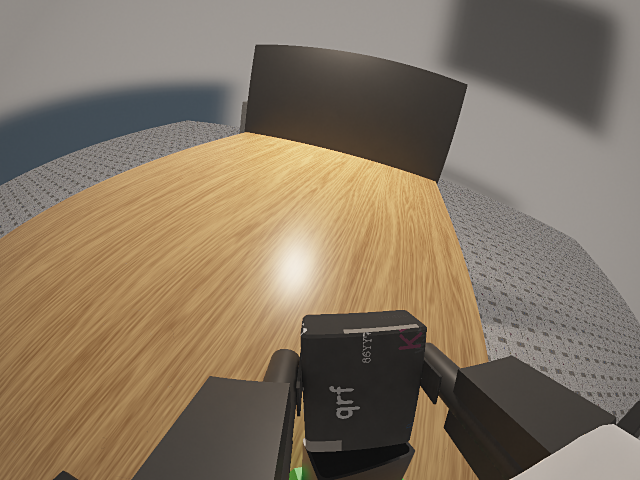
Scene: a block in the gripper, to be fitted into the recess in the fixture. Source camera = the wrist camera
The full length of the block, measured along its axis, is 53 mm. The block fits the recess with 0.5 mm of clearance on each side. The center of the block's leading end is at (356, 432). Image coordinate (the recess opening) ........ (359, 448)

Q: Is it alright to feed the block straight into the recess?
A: No. Swing the block's back end 4.8° right and 3.7° to the near side, pivoting on its leading end. Turn it 16.1° counterclockwise, as seen from its back end. Move the block 2.8 mm right and 1.3 mm to the far side. Then slide it straight in.
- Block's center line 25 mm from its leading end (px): (359, 387)
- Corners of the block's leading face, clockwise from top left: (308, 419), (395, 412), (408, 442), (308, 451)
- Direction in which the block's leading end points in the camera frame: [0.02, 1.00, 0.00]
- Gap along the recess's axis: 12.7 mm
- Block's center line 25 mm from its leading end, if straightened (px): (364, 390)
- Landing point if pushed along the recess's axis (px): (352, 449)
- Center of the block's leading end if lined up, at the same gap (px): (363, 431)
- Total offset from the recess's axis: 3.1 mm
